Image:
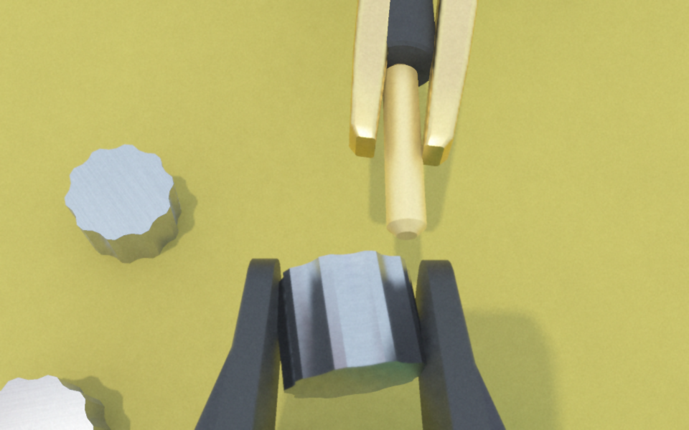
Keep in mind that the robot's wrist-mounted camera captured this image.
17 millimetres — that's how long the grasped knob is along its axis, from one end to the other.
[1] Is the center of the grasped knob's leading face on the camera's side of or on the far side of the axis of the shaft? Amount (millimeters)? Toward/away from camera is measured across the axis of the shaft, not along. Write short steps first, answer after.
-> Leading end at (341, 279), shaft at (406, 235)
Gap along the axis ≈ 5.9 mm
Pushed straight on, it lands at (341, 247)
Its miss has a component of 10.6 px away from the camera
Scale that way ≈ 2.38 px/mm
Offset = 10.6 / 2.38 = 4.5 mm
So: 4.5 mm to the far side

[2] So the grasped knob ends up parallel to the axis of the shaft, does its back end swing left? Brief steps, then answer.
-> Leading end at (341, 279)
10 mm back along its center line: (350, 336)
If it were straight, that would be at (341, 337)
The difference has a component of 9.5 px right
At about 6.16 px/mm, that's 9.5 / 6.16 = 1.5 mm
Its back end leans asin(1.5 / 10) = 9° that way, so its leading end points left
So: yes

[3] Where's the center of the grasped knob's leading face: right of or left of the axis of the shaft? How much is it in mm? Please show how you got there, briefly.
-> Leading end at (341, 279), shaft at (406, 235)
Gap along the axis ≈ 5.9 mm
Pushed straight on, it lands at (341, 247)
Its miss has a component of 65.3 px left
Scale that way ≈ 5.9 px/mm
Offset = 65.3 / 5.9 = 11.1 mm
So: 11.1 mm left

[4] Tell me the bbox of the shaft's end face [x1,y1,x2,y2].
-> [396, 231, 417, 240]

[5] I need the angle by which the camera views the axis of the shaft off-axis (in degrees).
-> 66
